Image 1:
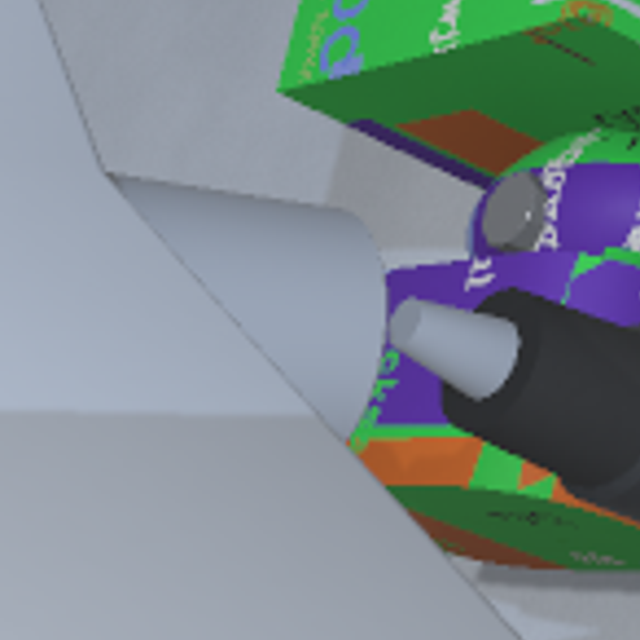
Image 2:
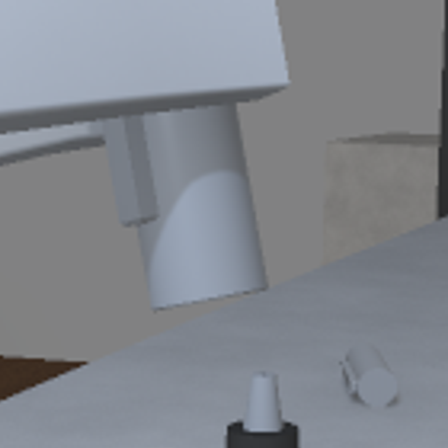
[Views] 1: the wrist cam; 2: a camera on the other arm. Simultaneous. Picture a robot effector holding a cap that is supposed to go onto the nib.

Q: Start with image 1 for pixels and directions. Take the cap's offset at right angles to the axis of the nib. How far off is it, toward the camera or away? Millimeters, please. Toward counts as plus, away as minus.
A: +8.1 mm

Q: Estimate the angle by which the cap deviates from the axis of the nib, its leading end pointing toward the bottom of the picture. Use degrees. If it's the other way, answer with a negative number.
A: -14

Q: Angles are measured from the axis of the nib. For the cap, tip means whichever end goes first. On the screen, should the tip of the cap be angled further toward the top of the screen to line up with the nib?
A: No
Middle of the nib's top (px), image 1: [404, 322]
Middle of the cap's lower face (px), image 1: [321, 340]
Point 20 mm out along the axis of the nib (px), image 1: [103, 189]
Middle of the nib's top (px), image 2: [263, 374]
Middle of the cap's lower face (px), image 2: [210, 300]
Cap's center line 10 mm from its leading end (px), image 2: [194, 211]
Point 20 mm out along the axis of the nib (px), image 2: [267, 200]
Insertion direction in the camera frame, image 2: [-0.04, 0.96, 0.29]
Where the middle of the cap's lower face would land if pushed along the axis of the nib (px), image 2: [209, 384]
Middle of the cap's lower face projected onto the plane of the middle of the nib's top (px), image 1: [463, 398]

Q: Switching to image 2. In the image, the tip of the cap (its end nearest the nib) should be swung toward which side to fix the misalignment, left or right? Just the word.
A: left

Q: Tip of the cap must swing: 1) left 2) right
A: 1
